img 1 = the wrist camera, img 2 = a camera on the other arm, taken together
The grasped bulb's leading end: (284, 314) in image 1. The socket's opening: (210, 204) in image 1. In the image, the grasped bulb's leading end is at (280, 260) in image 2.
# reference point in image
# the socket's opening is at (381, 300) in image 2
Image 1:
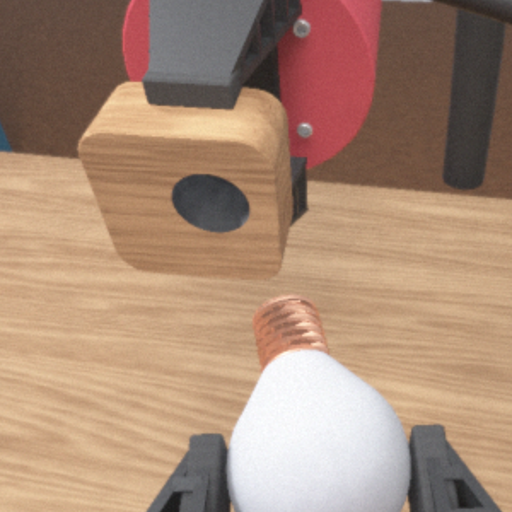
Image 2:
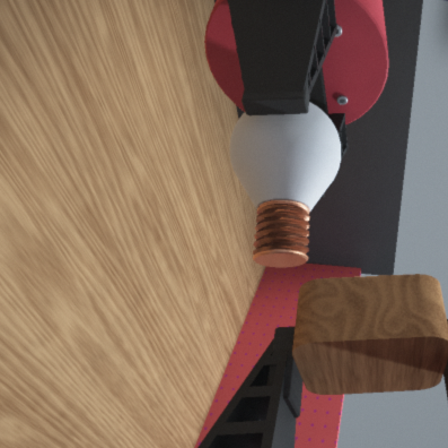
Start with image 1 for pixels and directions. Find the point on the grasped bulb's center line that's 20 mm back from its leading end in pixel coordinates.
(300, 383)
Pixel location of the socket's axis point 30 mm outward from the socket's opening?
(171, 312)
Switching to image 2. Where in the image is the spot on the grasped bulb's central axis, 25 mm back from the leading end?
(285, 187)
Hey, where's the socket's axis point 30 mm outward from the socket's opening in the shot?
(377, 228)
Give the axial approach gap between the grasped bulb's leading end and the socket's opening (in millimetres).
5.9
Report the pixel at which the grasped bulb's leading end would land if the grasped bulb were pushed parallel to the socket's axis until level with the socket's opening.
(278, 277)
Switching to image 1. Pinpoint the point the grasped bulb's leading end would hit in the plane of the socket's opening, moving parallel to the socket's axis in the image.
(288, 296)
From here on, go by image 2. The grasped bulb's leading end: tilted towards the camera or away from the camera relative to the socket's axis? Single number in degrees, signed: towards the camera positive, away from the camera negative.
-19
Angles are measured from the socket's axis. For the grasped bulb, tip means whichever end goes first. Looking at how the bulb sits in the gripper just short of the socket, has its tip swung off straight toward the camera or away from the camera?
Its tip has swung 19° away from the camera.
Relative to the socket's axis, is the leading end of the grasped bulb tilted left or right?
Right
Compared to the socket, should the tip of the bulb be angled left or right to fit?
Left.
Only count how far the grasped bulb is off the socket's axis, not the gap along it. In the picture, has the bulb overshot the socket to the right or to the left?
It has overshot to the left.
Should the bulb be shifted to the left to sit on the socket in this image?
No
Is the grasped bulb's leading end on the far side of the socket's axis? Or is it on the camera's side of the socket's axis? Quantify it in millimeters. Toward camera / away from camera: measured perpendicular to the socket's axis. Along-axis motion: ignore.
12.4 mm to the camera's side
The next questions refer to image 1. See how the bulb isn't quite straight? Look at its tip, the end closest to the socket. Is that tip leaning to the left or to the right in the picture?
Left
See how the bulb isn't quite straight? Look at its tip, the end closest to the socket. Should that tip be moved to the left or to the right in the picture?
Right
